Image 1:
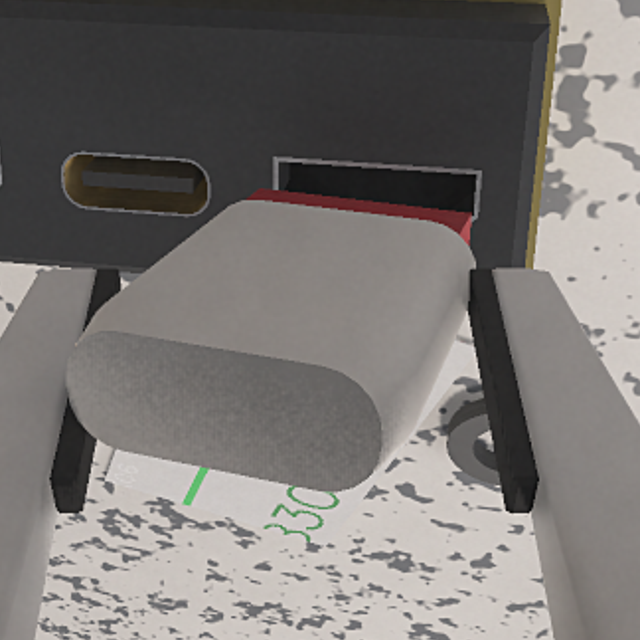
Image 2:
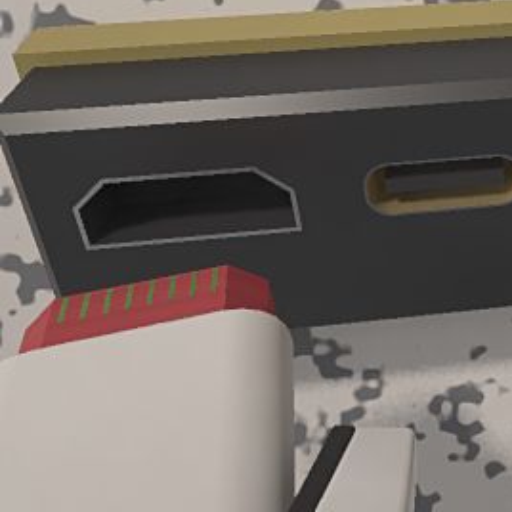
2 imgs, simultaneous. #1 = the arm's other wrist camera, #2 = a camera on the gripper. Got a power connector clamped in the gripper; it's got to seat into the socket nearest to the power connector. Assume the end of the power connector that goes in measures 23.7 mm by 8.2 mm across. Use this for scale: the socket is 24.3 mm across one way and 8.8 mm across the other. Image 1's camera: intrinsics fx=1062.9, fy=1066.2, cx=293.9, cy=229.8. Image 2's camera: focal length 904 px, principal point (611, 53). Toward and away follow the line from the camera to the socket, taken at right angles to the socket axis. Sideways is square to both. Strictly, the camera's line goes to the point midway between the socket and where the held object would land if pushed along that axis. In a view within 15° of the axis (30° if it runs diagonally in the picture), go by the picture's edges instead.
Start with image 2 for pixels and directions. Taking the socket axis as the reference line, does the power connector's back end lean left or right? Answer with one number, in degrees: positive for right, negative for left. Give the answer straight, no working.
10
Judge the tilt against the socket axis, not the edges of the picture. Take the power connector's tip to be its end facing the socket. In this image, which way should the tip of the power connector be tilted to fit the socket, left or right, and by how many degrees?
Right, 10 degrees
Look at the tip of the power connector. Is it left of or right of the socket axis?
Right
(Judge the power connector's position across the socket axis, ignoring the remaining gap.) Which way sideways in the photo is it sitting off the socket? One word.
right
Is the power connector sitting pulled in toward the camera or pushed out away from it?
Pushed out away from the camera, 1.7 mm.
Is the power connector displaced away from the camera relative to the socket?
Yes
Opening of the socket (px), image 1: (374, 201)
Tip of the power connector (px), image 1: (361, 235)
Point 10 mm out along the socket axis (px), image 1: (366, 233)
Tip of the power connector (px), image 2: (153, 308)
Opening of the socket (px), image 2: (187, 207)
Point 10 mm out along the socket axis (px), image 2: (163, 260)
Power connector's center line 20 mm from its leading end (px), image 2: (127, 469)
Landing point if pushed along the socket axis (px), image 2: (191, 220)
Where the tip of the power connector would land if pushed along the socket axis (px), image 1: (375, 185)
